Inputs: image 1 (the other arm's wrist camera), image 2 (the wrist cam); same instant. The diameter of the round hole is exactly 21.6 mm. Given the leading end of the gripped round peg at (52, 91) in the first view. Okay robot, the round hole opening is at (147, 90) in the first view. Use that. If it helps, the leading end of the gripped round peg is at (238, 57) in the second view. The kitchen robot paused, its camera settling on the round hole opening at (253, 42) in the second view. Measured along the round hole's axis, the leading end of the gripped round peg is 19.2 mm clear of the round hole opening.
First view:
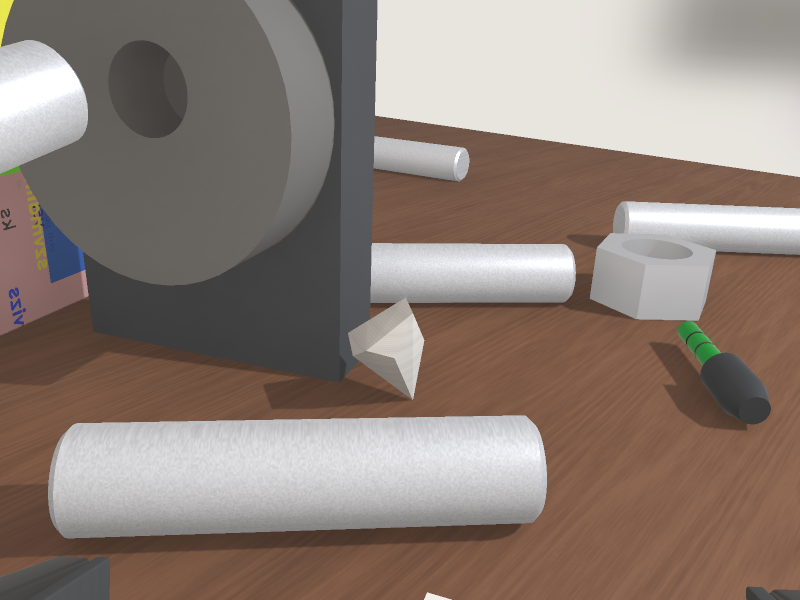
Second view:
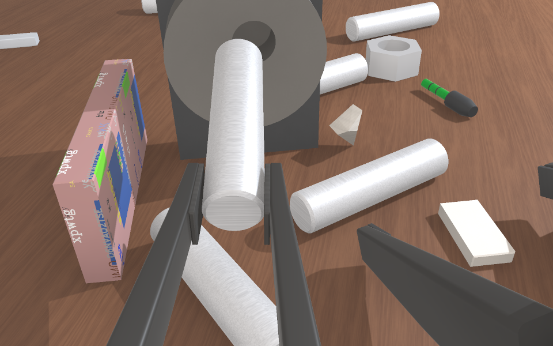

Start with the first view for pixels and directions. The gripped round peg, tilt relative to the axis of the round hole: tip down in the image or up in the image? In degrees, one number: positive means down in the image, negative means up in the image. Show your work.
Tip at (52, 91)
10 mm back along its center line: (12, 105)
If it were straight, that would be at (13, 95)
The difference has a component of 10.1 px down in the image
At about 5.43 px/mm, that's 10.1 / 5.43 = 1.9 mm
Its back end leans asin(1.9 / 10) = 11° that way, so its tip points up in the image
Final answer: -11

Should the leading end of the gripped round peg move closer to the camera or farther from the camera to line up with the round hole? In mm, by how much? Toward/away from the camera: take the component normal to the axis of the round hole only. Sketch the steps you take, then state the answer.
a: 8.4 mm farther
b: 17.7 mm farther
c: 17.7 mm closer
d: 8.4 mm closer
The first view: tip at (52, 91), round hole at (147, 90)
The second view: tip at (238, 57), round hole at (253, 42)
Let g be the gap along the axis, d the offset away from the first view's camera, and s the offset downward in the first view
s ≈ -1.8 mm
In the first view it looks 18.5 mm out along the axis: 0.62 g + 0.78 d + 0.01 s = 18.5
In the second view it looks -8.3 mm across the axis (right is positive): -1.0 d - 0.05 s = -8.3
Solving: g = 19.3 mm, d = 8.4 mm
Final answer: d

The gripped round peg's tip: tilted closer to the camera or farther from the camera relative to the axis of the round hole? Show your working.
Tip at (52, 91)
10 mm back along its center line: (12, 105)
If it were straight, that would be at (13, 95)
The difference has a component of 4.9 px farther from the camera
At about 3.84 px/mm, that's 4.9 / 3.84 = 1.3 mm
Its back end leans asin(1.3 / 10) = 7° that way, so its tip points closer to the camera
Final answer: closer

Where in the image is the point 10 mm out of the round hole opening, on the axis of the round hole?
(117, 93)

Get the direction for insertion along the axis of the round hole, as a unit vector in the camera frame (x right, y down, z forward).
[0.33, -0.33, 0.88]

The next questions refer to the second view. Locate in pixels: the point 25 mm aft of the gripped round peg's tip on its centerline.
(237, 91)

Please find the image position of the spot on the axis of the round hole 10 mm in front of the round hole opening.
(255, 50)

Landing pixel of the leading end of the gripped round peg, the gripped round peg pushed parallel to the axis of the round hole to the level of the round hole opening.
(236, 42)

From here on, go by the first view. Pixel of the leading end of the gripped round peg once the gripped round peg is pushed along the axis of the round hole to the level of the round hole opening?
(116, 85)
